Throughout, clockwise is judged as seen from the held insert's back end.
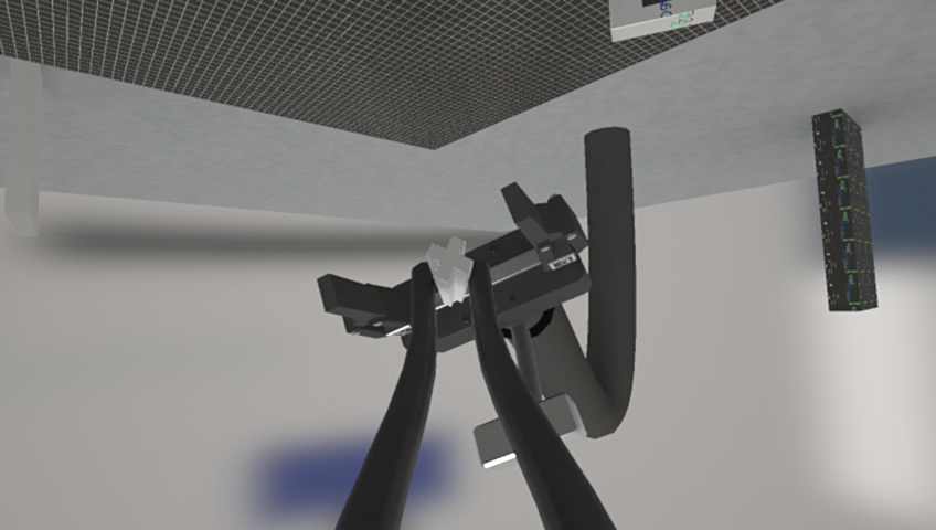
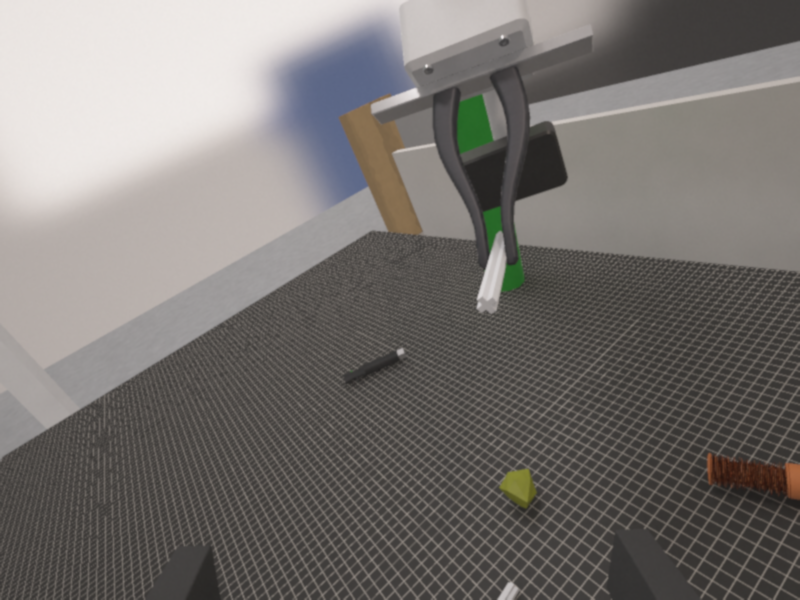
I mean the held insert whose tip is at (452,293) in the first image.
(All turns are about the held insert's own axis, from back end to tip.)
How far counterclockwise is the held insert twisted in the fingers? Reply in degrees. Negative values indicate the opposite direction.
-29
